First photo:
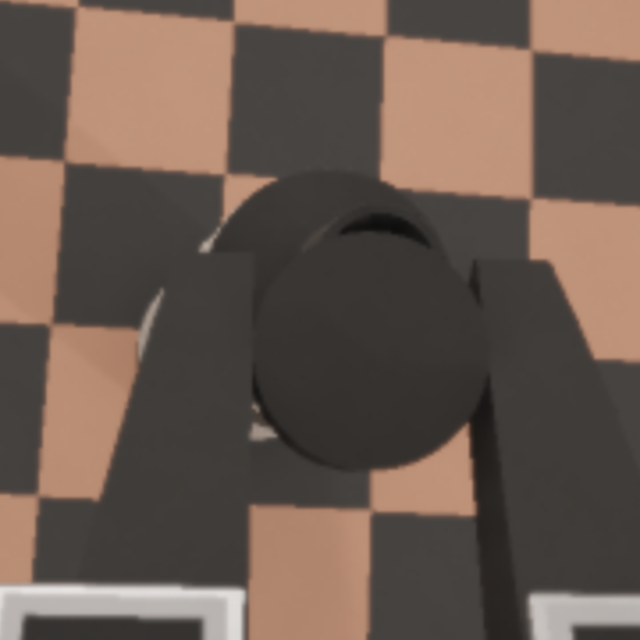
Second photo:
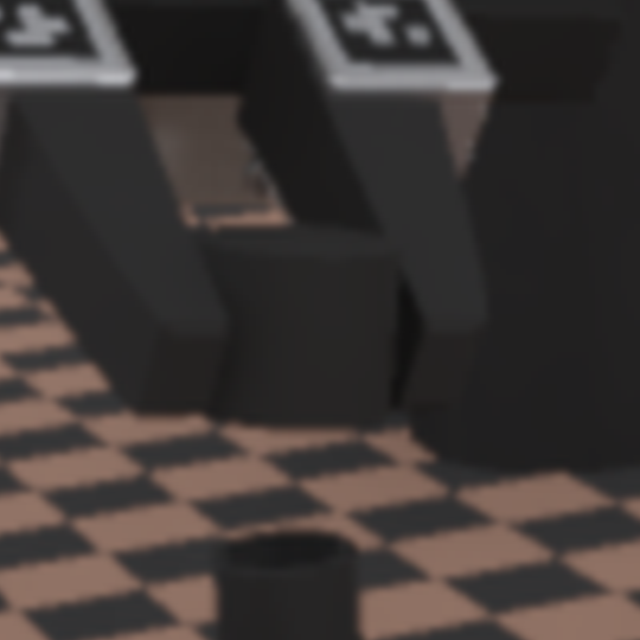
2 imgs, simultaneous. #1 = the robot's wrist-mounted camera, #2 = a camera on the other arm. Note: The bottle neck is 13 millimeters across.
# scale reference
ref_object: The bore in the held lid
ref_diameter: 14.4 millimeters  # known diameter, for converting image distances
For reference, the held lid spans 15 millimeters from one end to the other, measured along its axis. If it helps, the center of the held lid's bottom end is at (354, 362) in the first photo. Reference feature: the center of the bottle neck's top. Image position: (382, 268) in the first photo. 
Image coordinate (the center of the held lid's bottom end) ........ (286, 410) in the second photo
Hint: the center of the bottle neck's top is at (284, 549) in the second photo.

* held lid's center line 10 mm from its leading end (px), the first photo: (364, 354)
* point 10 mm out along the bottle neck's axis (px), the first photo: (409, 253)
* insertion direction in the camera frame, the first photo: [-0.18, 0.23, 0.96]
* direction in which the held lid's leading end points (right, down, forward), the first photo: [-0.04, 0.23, 0.97]
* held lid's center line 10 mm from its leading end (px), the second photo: (293, 299)
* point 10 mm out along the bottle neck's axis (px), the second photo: (276, 439)
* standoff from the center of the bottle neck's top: 1.0 cm
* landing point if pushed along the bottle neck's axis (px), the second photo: (293, 512)
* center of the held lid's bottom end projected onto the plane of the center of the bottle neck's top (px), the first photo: (331, 369)

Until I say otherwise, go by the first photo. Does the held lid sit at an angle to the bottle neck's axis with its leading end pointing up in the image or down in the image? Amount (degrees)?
0 degrees

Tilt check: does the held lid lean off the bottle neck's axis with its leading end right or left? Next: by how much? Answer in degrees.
8 degrees right

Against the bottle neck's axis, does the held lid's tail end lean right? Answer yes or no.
no

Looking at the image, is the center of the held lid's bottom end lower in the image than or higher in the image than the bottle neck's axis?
lower

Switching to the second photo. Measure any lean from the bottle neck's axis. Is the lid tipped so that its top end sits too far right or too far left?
right

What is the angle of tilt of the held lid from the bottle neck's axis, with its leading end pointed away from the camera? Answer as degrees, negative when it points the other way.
-3

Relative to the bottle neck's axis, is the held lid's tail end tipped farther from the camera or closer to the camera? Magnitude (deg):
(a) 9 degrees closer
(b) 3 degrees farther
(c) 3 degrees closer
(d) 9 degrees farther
b
